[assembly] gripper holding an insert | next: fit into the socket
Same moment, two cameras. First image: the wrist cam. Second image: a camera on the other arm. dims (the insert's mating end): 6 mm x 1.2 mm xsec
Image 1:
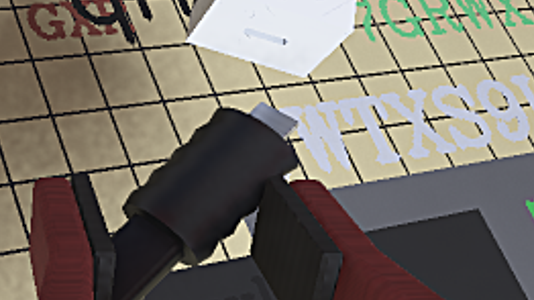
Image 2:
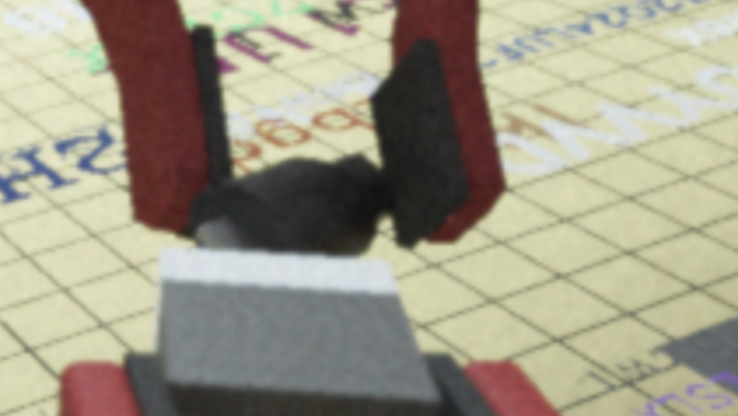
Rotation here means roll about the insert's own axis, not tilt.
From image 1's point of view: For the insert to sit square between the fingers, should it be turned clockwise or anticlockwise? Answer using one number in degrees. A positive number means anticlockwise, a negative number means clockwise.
-25
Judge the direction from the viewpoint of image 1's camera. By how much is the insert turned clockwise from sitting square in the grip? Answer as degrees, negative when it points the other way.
-25
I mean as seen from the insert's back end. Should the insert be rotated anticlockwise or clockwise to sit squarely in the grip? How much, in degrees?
25° clockwise
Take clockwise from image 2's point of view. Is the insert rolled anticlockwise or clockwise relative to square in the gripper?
clockwise
